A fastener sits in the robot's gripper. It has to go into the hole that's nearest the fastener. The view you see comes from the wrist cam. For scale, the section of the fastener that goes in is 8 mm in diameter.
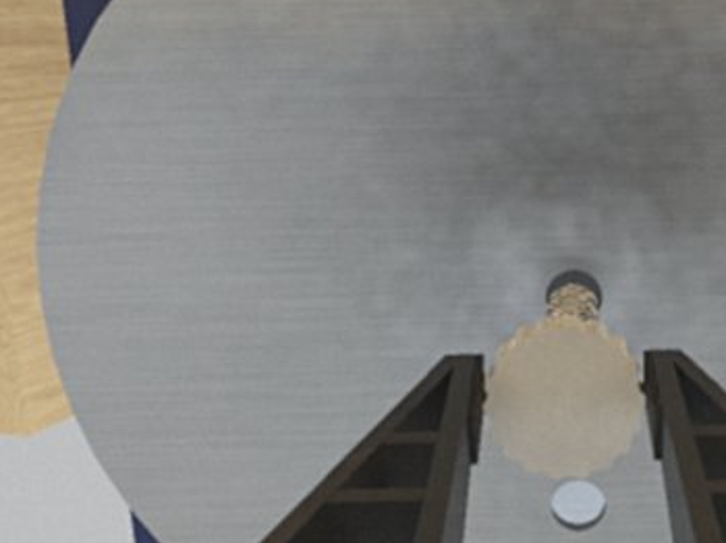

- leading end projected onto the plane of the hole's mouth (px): [572, 303]
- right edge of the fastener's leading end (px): [597, 308]
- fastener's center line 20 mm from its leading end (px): [569, 343]
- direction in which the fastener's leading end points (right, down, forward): [0.01, -0.29, 0.96]
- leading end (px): [573, 308]
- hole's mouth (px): [574, 297]
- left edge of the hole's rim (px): [545, 297]
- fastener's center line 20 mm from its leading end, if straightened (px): [573, 343]
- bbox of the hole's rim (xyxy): [545, 269, 602, 325]
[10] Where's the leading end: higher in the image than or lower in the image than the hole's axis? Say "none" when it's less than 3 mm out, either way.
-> none
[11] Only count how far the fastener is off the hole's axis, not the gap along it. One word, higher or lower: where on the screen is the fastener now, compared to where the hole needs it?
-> lower
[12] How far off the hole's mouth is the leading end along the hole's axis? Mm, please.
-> Can't tell exactly from nearly end-on: probably 0 to 12 mm. A look from the side would help.
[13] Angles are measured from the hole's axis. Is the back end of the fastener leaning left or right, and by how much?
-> Left, 2°
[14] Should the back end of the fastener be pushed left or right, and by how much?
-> Right, 2°
